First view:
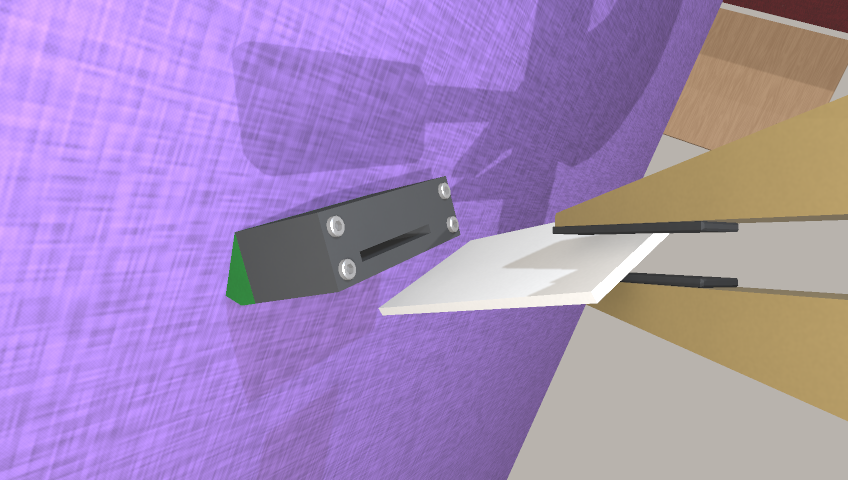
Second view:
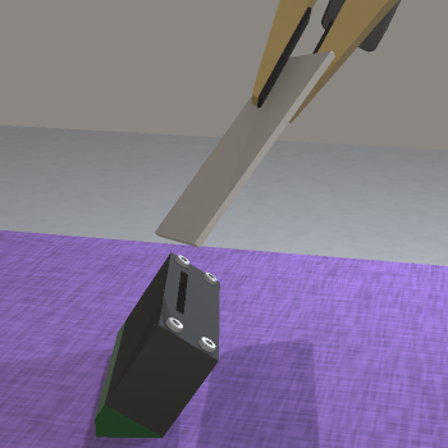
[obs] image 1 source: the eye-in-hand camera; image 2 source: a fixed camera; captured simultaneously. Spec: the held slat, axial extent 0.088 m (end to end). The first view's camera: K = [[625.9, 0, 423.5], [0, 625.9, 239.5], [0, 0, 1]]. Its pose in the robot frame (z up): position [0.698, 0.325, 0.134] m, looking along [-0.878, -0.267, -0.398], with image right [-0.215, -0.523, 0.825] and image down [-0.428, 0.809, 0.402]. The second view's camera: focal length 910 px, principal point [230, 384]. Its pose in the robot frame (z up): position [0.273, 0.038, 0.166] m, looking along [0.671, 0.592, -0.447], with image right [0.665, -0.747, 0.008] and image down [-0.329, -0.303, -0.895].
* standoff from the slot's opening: 13.8 mm
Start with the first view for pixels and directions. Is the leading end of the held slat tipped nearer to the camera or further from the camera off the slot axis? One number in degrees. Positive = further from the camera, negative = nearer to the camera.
+24
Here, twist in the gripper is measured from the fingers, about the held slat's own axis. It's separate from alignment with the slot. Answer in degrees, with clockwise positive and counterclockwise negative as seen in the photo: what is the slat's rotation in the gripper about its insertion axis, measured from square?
-31°
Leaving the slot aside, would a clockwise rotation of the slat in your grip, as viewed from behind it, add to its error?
No
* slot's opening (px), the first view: [398, 241]
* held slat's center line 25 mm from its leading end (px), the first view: [473, 269]
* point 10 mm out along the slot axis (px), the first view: [421, 237]
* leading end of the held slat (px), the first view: [428, 276]
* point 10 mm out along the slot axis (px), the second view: [196, 270]
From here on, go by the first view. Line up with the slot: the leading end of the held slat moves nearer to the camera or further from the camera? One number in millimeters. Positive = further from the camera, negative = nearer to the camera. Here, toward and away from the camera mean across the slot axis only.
+5.6
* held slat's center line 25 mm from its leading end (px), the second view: [212, 187]
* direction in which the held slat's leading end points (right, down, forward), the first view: [-0.53, 0.13, 0.84]
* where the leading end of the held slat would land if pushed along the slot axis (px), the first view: [394, 280]
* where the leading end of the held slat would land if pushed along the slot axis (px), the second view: [156, 268]
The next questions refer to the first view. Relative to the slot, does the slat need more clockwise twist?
Yes.
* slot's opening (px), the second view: [182, 291]
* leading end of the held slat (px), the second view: [175, 240]
